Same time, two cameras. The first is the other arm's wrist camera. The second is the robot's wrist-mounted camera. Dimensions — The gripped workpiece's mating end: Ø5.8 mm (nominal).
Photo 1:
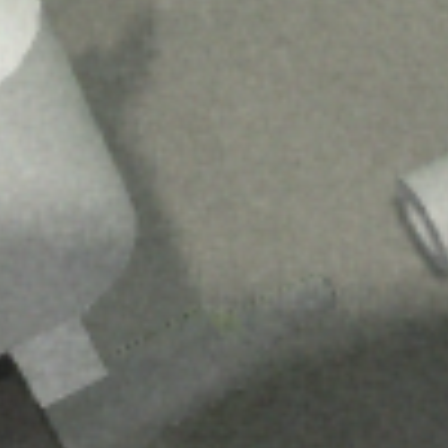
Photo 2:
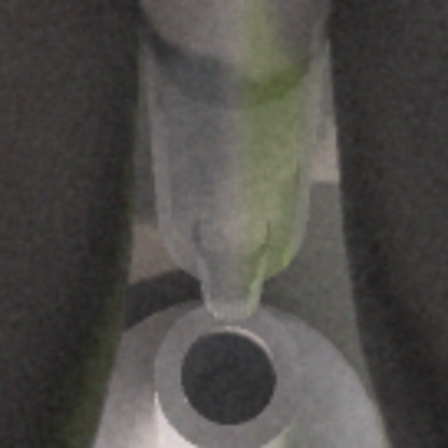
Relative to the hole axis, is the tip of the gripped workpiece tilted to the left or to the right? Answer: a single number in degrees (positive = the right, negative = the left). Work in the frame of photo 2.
1

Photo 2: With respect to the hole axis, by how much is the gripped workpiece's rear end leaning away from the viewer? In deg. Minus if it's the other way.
1

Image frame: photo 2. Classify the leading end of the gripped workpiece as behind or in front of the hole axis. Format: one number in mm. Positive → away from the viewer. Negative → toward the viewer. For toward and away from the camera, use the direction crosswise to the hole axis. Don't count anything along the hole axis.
2.0

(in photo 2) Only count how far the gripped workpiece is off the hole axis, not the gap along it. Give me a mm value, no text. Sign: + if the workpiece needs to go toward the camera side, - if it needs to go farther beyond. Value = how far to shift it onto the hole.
2.0

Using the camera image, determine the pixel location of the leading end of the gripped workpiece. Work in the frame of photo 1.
[329, 286]

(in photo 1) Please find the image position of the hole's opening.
[422, 225]

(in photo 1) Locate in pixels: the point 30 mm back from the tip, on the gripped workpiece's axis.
[98, 414]

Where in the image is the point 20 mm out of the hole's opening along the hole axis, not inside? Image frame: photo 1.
[273, 303]

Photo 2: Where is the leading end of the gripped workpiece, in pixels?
[231, 293]

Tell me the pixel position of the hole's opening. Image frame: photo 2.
[228, 374]

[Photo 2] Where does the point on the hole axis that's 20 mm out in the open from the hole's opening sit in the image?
[234, 284]

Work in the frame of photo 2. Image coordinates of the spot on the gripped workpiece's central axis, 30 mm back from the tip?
[233, 101]

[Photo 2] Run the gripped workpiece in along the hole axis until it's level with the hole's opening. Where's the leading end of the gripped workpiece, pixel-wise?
[227, 351]

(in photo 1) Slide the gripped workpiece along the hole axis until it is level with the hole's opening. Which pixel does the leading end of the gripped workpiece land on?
[425, 236]

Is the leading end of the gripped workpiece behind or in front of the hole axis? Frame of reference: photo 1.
Behind

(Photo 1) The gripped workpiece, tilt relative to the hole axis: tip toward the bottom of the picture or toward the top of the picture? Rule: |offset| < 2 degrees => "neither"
neither

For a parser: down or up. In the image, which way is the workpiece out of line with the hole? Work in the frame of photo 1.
down

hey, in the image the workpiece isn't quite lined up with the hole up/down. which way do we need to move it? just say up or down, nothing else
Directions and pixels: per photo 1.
up
